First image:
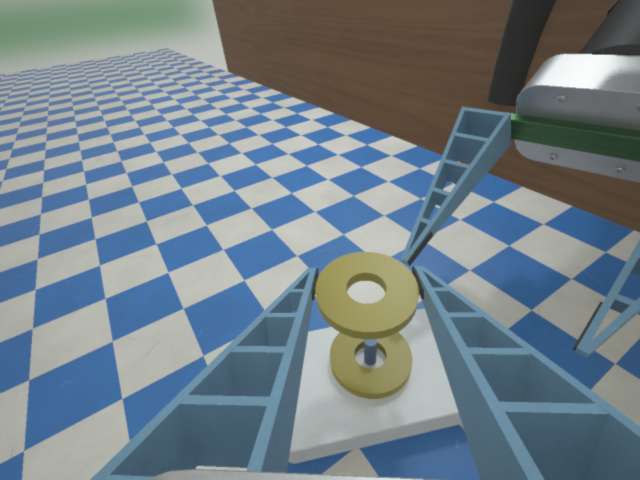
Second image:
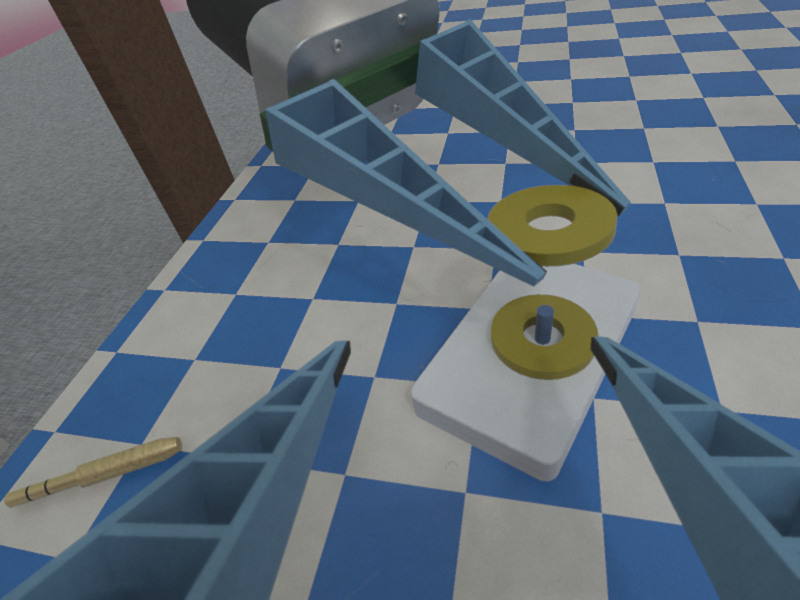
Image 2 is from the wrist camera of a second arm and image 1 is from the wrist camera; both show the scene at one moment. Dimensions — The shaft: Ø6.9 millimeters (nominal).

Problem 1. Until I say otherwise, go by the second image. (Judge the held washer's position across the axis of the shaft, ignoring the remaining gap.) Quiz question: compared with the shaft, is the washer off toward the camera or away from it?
Away from it

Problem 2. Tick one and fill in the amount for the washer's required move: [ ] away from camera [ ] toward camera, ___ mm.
Toward camera, 4.4 mm

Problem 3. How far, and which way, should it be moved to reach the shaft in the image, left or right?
1.6 mm right

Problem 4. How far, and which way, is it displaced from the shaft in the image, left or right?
1.6 mm left

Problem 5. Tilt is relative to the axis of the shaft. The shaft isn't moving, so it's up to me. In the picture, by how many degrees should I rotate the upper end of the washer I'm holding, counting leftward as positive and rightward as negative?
-4°

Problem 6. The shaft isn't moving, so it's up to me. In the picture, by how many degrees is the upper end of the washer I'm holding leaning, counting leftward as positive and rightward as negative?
4°

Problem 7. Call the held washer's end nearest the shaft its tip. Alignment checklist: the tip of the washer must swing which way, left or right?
left

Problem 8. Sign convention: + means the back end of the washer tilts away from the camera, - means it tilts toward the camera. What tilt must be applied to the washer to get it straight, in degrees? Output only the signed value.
-2

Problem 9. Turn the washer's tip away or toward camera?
away
